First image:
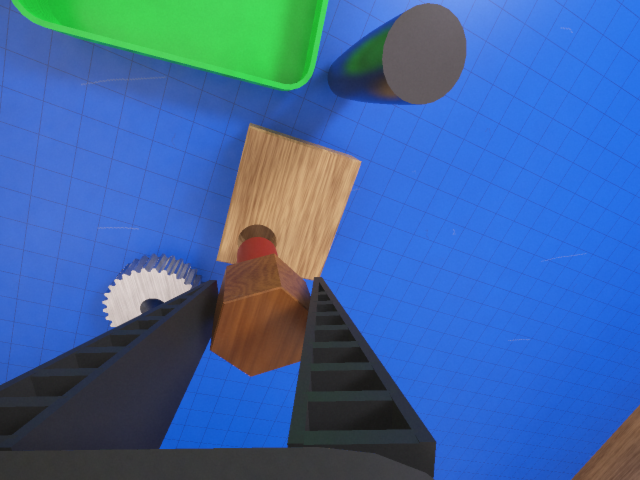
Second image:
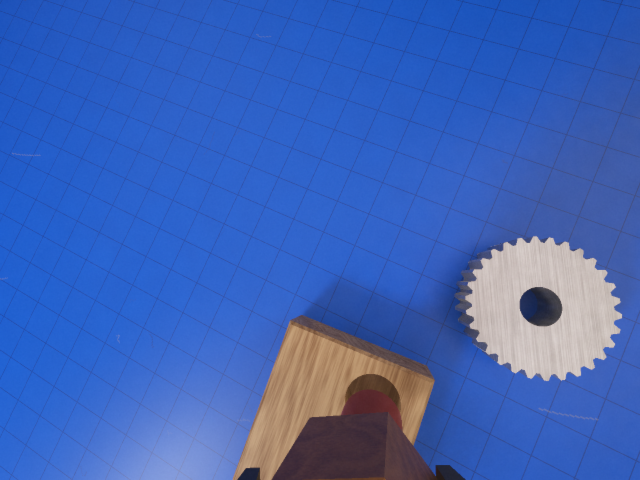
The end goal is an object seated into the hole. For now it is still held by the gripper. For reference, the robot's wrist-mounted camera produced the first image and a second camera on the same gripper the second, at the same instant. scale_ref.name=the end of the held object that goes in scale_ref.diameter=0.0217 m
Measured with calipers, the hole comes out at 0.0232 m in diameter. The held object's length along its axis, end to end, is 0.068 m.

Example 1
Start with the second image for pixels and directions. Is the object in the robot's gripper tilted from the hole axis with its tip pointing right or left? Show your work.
Tip at (371, 420)
30 mm back along its center line: (363, 466)
If it were straight, that would be at (369, 466)
The difference has a component of 5.6 px left
At about 3.71 px/mm, that's 5.6 / 3.71 = 1.5 mm
Its rear end leans asin(1.5 / 30) = 3° that way, so its tip points right
Answer: right
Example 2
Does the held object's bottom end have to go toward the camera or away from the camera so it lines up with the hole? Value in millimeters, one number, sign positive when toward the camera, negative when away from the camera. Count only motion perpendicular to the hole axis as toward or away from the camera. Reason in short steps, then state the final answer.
The second image: tip at (371, 420), hole at (372, 402)
The first image: tip at (257, 255), hole at (257, 242)
Let g be the gap along the axis, d the offset away from the second image's camera, and s the offset to the right in the second image
s ≈ -0.1 mm
In the second image it looks 5.9 mm out along the axis: 0.33 g + 0.94 d = 5.9
In the first image it looks 7.0 mm out along the axis: 0.4 g - 0.92 d + 0.04 s = 7.0
Solving: g = 17.7 mm, d = 0.1 mm
Answer: +0.1
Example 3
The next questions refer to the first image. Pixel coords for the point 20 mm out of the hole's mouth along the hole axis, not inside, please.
(257, 257)
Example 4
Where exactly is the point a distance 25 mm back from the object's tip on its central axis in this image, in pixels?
(259, 277)
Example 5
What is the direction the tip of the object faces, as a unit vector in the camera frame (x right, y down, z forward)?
[-0.22, -0.37, 0.90]
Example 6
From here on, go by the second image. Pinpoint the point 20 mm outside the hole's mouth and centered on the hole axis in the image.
(371, 423)
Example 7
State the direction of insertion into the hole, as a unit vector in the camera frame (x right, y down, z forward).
[0.17, 0.13, 0.98]
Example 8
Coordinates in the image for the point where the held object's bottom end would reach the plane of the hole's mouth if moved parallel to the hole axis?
(372, 402)
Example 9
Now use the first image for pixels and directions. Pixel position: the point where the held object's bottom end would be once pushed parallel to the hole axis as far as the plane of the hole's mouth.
(257, 242)
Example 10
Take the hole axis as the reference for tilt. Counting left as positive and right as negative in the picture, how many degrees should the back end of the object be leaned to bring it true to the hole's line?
3°
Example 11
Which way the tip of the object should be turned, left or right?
It should be turned to the right.
